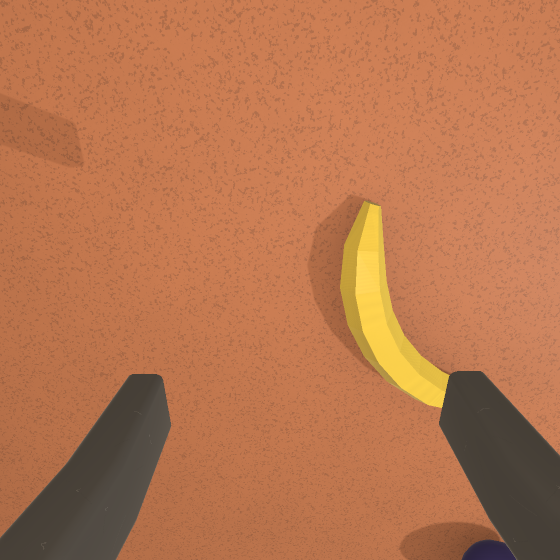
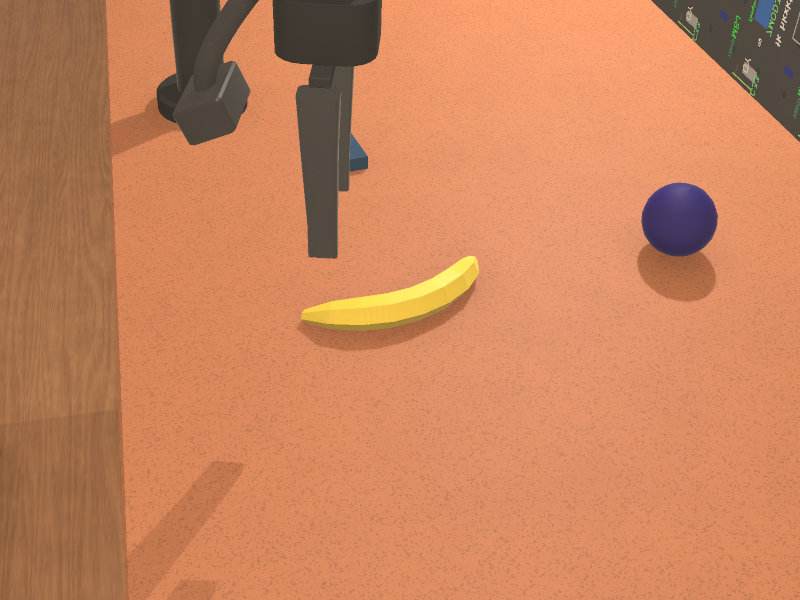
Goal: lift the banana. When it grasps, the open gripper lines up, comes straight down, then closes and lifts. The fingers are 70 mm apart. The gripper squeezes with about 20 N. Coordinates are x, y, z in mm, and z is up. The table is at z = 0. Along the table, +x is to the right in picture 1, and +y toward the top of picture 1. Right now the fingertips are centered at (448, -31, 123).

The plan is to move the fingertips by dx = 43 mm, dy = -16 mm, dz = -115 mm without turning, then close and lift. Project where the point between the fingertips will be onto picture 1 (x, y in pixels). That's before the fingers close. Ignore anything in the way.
(368, 279)

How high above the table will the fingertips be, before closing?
8 mm

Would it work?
Yes

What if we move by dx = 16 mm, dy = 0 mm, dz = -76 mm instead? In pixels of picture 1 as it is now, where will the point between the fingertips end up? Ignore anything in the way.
(330, 281)

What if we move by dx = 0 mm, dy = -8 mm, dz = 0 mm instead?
(305, 425)

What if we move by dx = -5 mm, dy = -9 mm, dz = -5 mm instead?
(285, 416)

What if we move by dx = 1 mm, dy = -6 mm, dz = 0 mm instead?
(306, 418)

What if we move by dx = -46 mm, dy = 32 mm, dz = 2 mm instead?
(93, 291)
